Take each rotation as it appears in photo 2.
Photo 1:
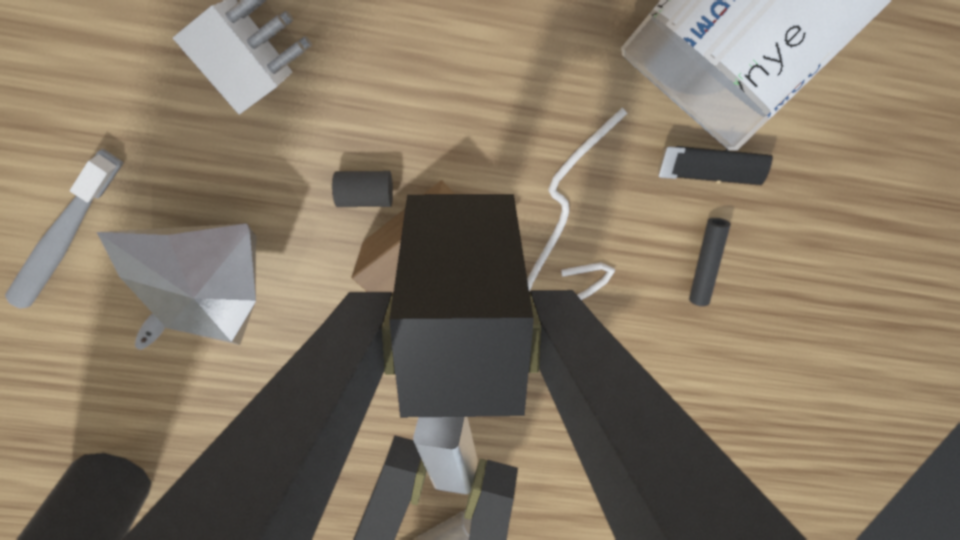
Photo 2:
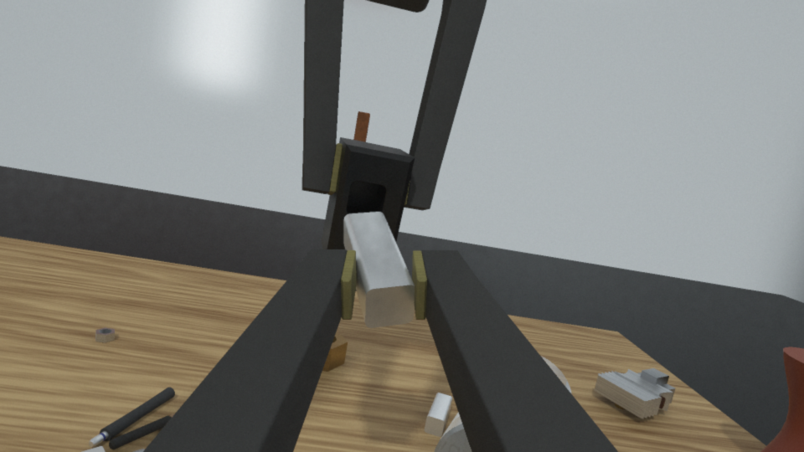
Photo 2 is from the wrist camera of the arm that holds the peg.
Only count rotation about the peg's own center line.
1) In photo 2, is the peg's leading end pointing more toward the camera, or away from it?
Away
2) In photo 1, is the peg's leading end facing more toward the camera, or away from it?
Toward
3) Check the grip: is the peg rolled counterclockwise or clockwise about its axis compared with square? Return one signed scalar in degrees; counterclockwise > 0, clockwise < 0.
-2
